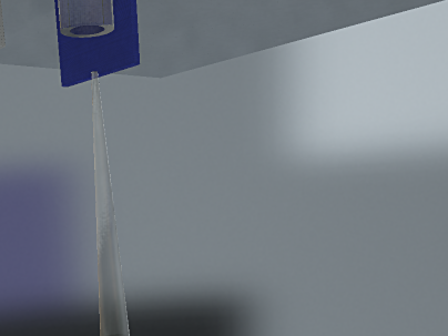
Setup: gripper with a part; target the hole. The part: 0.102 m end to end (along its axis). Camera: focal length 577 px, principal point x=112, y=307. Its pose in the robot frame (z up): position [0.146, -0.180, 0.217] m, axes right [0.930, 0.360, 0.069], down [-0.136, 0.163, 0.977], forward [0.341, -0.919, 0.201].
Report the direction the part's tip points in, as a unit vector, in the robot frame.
[-0.01, 0.00, -1.00]
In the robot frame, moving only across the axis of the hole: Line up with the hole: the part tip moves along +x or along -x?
-x
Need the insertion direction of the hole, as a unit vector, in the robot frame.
[0.00, 0.00, -1.00]
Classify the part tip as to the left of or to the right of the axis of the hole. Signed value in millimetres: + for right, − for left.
+0.8
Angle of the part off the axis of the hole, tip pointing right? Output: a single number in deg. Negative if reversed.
-0.4
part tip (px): x=94, y=72
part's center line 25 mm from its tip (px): x=104, y=205
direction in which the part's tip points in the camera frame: [-0.08, -0.98, -0.20]
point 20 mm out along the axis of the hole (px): x=95, y=140
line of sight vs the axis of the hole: 75.8°
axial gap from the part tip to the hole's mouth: 7.4 mm
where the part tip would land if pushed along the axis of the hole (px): x=91, y=29
